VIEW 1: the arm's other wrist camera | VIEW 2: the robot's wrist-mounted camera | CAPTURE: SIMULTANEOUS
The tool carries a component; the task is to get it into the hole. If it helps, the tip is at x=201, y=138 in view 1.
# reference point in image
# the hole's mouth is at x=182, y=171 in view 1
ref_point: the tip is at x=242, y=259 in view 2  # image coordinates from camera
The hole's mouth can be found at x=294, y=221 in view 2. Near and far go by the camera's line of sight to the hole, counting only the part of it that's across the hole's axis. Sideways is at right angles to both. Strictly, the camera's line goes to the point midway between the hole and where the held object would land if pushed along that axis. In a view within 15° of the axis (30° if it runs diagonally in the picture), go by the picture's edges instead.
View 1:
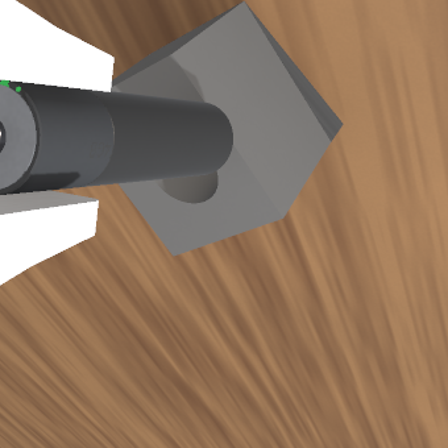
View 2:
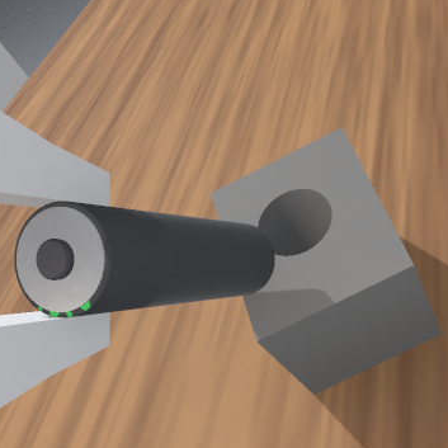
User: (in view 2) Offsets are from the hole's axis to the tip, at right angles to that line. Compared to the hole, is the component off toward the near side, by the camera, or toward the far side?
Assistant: Toward the near side, 2.6 mm.
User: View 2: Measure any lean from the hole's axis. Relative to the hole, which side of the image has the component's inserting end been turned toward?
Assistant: Right
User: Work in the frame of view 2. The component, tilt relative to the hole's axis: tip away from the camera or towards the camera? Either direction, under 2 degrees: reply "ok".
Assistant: away
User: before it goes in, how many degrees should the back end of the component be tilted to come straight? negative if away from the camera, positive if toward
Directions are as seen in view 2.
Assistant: -23°
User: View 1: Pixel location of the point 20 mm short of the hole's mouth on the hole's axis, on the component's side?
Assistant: x=129, y=227
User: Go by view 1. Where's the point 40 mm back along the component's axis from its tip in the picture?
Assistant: x=51, y=137
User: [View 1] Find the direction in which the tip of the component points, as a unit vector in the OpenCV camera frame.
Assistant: [0.28, 0.00, 0.96]
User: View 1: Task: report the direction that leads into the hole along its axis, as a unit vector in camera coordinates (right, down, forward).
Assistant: [0.28, -0.48, 0.83]
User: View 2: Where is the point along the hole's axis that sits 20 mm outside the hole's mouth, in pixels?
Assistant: x=255, y=162
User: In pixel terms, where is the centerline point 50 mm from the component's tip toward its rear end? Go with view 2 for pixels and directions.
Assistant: x=59, y=259
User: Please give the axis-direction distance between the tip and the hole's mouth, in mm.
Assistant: 3.3 mm
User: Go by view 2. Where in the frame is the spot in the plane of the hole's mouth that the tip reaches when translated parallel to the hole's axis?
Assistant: x=249, y=267
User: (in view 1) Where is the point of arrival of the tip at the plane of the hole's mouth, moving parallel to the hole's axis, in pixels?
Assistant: x=208, y=130
